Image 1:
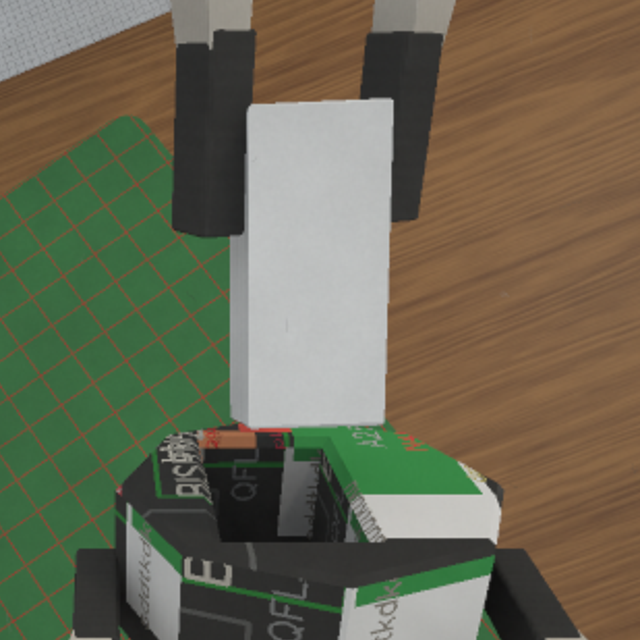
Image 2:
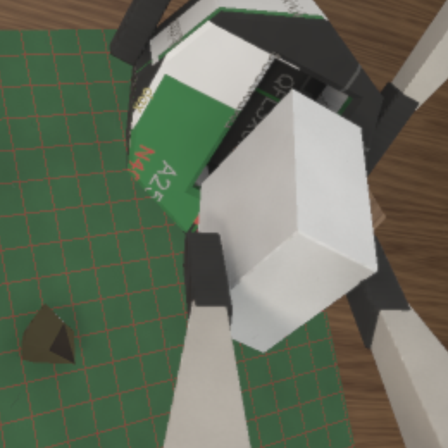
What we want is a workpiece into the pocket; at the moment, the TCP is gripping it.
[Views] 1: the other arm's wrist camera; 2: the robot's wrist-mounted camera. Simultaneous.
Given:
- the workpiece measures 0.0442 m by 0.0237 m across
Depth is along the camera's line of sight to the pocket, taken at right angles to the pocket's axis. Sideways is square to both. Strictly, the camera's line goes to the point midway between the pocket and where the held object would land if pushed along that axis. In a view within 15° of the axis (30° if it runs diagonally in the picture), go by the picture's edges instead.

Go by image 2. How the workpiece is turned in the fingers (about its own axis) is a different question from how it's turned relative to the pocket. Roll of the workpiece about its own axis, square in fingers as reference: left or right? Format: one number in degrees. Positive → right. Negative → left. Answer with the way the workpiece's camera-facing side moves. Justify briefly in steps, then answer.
Across its leading end, its midline runs from [245, 139] to [307, 172]
Square in the fingers, that would run from [238, 153] to [316, 159]
So it's rolled about 29° right
Answer: 29
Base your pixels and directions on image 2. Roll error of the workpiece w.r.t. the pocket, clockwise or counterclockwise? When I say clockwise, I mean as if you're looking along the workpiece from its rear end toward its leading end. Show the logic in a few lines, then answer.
Across its leading end, its midline runs from [245, 139] to [307, 172]
Matched to the pocket, that would run from [244, 140] to [309, 171]
So it's rolled about 3° clockwise
Answer: Clockwise
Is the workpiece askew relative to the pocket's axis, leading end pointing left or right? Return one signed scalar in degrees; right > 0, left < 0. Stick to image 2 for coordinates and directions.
13
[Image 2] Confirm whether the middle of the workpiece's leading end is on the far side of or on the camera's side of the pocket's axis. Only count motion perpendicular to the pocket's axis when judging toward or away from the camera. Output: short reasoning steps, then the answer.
Image 2: leading end at [277, 156], pocket at [271, 146]
Image 1: leading end at [298, 421], pocket at [277, 483]
Let g be the gap along the axis, d the offset away from image 2's camera, and s the offset to the right in image 2
s ≈ 0.6 mm
In image 2 it looks 3.3 mm out along the axis: 0.45 g + 0.89 d = 3.3
In image 1 it looks 12.4 mm out along the axis: 0.91 g + 0.18 d - 0.36 s = 12.4
Solving: g = 14.6 mm, d = -3.7 mm
Answer: Camera's side
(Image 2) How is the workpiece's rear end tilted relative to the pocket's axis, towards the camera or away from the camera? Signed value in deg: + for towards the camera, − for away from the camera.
-13
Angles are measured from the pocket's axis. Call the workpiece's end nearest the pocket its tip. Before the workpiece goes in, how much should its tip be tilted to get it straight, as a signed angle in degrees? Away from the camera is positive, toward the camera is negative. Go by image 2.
+13°
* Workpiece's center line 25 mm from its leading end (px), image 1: [300, 290]
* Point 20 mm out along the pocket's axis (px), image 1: [286, 390]
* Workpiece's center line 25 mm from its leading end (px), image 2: [277, 217]
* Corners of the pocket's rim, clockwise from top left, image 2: [276, 59], [354, 100], [266, 224], [192, 189]
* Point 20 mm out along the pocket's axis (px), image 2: [282, 175]
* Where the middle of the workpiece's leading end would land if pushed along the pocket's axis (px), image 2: [269, 136]
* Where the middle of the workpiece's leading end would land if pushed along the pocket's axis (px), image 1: [291, 488]
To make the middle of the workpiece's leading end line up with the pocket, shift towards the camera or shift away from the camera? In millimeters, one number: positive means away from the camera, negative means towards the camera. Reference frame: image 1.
2.1
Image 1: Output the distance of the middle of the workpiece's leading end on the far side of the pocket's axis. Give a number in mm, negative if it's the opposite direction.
-2.1
